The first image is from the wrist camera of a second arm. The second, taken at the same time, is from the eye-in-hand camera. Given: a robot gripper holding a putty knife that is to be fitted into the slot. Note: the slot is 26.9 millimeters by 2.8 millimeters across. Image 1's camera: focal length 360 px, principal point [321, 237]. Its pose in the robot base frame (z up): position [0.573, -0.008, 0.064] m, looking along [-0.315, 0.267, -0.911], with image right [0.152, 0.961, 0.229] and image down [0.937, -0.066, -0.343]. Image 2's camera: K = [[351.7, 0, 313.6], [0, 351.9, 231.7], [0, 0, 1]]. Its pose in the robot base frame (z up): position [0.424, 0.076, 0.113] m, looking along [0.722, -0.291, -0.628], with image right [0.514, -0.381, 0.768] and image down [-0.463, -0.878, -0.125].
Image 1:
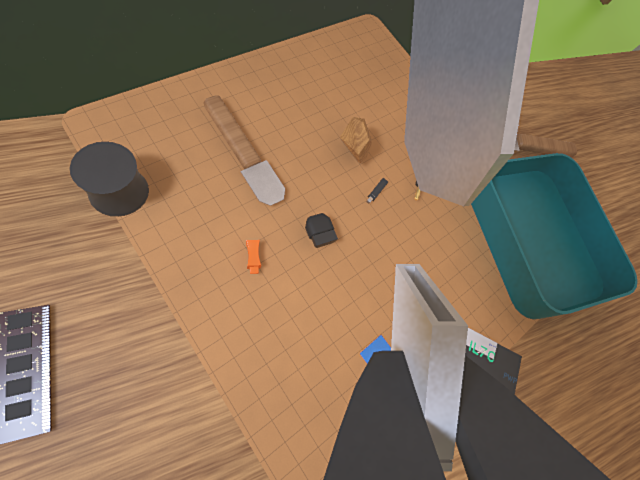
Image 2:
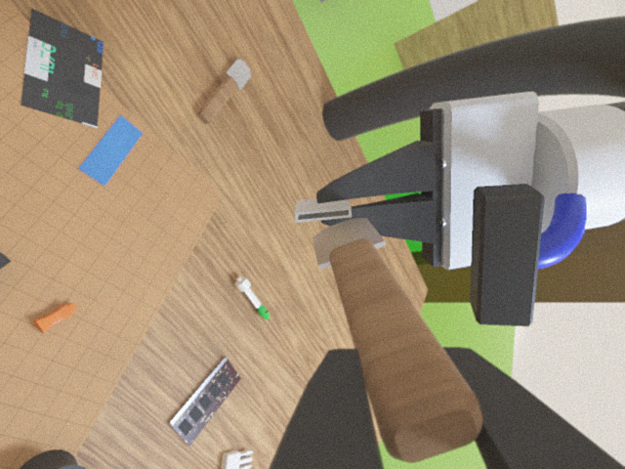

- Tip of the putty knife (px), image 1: [441, 197]
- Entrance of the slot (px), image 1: [424, 288]
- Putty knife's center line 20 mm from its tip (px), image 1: [456, 61]
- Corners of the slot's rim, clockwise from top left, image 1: [402, 265], [415, 266], [456, 321], [438, 321]
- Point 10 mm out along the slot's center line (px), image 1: [428, 238]
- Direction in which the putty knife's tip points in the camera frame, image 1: [0.00, 0.95, 0.31]
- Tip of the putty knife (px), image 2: [337, 224]
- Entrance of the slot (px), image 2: [323, 214]
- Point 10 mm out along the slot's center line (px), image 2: [323, 220]
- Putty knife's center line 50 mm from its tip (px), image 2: [357, 266]
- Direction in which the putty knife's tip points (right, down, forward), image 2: [-0.07, -0.30, 0.95]
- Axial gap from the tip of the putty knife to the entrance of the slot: 18.5 mm
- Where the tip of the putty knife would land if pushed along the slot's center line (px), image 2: [335, 214]
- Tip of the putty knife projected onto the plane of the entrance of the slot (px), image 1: [432, 302]
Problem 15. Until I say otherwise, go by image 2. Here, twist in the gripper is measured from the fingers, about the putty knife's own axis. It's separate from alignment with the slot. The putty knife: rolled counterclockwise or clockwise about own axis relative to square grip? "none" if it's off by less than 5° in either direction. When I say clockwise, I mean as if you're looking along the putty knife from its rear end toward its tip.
Counterclockwise
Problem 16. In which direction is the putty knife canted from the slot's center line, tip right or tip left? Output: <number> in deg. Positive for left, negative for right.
+4
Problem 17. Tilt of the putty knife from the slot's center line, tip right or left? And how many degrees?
Left, 4°
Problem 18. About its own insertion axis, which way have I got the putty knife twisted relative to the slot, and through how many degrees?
Counterclockwise, through 15 degrees.
